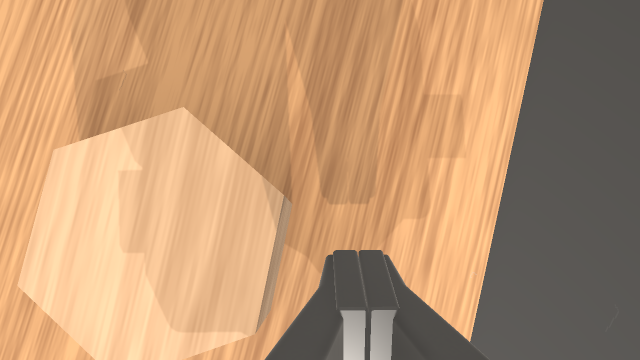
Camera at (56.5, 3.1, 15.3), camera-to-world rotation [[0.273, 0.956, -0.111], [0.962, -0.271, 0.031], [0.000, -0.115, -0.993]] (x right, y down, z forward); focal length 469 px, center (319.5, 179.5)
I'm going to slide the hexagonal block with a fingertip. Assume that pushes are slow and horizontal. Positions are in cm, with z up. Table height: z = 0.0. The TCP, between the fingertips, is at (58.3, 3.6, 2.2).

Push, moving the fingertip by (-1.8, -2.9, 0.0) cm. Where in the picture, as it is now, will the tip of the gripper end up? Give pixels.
(237, 257)

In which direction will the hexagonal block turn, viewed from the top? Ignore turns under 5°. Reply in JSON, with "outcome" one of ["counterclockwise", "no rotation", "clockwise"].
{"outcome": "no rotation"}

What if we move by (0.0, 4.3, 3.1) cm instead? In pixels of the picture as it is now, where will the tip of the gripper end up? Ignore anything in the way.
(564, 253)

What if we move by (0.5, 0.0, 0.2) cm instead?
(362, 312)

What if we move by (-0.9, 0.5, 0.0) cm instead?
(364, 255)

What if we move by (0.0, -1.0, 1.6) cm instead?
(323, 312)

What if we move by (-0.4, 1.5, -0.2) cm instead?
(403, 261)

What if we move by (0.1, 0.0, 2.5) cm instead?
(367, 310)
